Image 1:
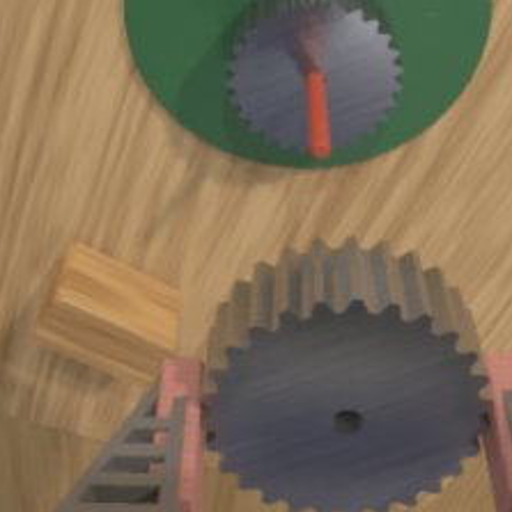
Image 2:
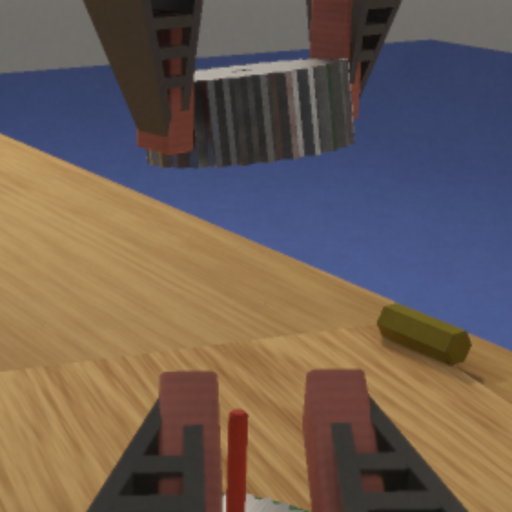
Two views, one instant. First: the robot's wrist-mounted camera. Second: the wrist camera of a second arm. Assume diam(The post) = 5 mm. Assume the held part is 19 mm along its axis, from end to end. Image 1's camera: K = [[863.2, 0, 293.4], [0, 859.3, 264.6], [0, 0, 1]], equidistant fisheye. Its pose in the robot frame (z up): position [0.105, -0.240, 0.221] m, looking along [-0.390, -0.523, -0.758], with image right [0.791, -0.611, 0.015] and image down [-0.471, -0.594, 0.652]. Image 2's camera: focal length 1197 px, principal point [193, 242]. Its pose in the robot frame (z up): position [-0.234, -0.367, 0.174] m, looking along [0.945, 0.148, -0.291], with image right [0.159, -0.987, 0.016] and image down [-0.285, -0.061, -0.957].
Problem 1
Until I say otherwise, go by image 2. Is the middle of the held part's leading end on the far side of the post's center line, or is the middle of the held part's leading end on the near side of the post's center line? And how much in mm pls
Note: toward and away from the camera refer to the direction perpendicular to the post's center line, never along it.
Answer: 1.1 mm to the far side

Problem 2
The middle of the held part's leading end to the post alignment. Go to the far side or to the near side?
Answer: Near side

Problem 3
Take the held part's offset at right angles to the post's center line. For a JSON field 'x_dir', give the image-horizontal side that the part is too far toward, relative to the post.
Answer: right

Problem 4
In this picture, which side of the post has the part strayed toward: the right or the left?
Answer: It has strayed toward the right.

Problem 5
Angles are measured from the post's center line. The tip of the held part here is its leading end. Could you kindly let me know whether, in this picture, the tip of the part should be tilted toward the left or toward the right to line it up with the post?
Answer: The tip should be tilted toward the left.

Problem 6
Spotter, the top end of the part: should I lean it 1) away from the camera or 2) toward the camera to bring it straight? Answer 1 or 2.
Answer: 2

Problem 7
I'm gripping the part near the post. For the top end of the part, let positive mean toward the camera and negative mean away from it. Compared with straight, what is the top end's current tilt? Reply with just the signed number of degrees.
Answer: -6

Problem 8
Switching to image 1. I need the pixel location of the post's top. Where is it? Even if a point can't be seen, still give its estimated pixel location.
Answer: [320, 151]

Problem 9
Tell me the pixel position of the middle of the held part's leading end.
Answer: [342, 352]

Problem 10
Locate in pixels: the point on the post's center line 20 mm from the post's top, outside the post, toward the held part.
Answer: [323, 200]

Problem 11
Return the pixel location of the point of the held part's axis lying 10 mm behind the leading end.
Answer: [344, 387]

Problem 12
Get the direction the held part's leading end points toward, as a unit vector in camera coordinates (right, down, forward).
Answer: [0.01, -0.52, 0.85]

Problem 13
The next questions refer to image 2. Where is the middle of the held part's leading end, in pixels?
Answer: [250, 151]

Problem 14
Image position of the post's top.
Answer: [238, 411]

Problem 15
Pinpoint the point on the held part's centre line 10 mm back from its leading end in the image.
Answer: [246, 109]

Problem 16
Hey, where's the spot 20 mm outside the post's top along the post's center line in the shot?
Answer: [240, 337]

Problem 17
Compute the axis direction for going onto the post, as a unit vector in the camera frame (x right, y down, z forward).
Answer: [-0.02, 0.96, 0.29]

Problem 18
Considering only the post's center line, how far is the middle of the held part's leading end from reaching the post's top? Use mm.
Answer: 67.0 mm

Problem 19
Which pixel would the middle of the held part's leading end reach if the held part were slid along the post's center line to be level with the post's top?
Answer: [243, 410]

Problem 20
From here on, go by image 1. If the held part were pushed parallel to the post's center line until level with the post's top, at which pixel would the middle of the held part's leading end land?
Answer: [326, 151]

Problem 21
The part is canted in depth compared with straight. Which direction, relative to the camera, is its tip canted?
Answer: Away from the camera

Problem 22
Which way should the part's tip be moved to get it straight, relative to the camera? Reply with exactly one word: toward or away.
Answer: toward
